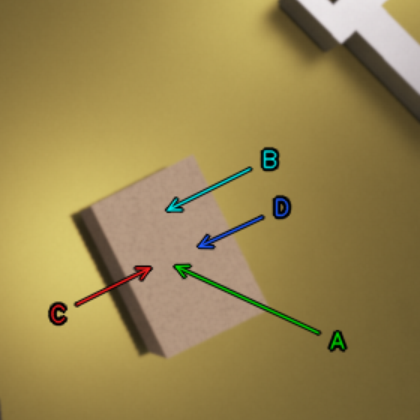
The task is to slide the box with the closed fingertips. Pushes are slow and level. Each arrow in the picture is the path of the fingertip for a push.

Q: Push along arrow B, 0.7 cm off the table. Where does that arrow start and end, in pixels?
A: From [250, 169] to [168, 209]

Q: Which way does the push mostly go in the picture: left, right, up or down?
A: left

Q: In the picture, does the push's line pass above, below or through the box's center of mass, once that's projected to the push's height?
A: Above it

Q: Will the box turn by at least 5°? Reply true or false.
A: true
